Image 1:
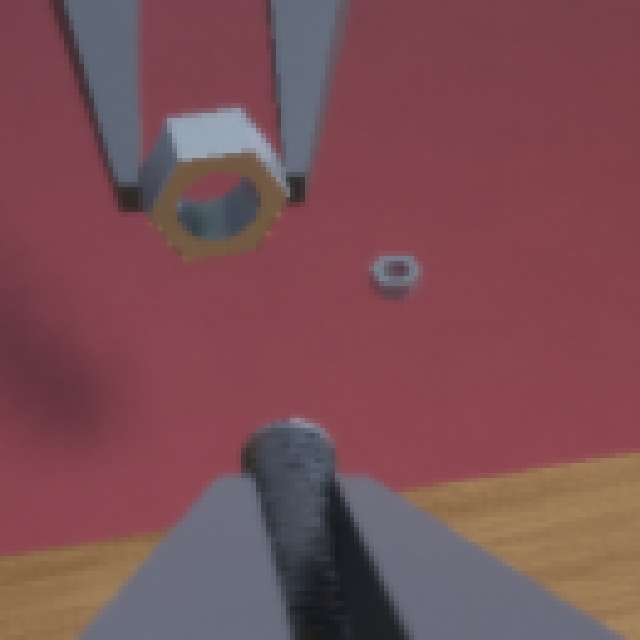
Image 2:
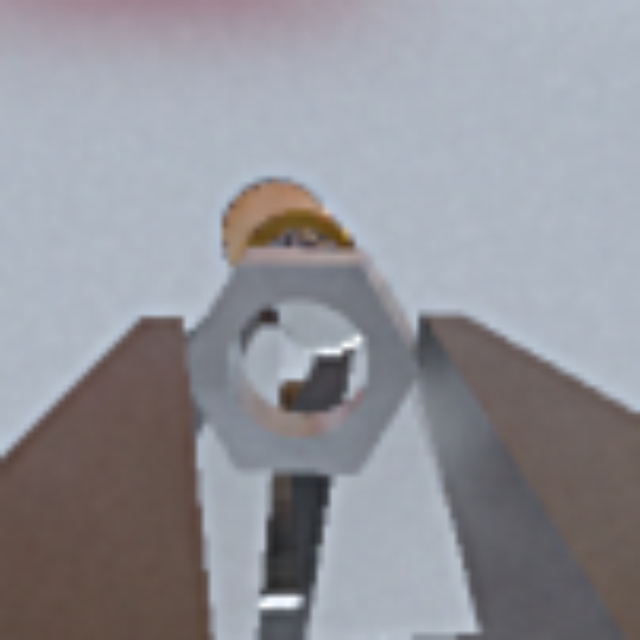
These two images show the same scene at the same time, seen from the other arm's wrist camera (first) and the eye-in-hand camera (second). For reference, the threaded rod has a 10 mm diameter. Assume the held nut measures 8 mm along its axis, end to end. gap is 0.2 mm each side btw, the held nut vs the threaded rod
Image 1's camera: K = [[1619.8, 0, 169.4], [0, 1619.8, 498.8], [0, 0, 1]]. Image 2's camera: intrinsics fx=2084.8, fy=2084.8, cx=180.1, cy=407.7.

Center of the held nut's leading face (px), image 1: (218, 206)
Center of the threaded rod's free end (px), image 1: (288, 453)
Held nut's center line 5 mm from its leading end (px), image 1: (211, 183)
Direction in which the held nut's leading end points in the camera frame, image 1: [0.16, 0.72, -0.68]
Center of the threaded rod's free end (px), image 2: (325, 308)
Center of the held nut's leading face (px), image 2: (306, 349)
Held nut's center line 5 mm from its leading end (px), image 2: (301, 360)
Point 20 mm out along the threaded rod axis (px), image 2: (346, 339)
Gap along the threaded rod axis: 48 mm
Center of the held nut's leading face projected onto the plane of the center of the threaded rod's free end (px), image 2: (264, 271)
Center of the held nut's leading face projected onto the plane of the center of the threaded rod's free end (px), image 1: (228, 481)
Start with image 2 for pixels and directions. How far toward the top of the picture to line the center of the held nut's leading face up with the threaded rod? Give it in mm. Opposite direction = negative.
-4
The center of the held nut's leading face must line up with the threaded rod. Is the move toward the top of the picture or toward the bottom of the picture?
Down
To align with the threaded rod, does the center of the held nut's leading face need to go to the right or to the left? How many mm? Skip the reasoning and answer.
Right, 6 mm
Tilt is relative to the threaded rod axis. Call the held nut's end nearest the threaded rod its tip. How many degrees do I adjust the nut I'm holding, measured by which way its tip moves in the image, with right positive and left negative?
-9°
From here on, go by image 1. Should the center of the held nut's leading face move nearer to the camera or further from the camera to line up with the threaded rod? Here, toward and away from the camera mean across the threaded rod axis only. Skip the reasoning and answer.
Nearer
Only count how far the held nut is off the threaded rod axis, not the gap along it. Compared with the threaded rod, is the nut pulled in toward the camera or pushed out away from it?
Pushed out
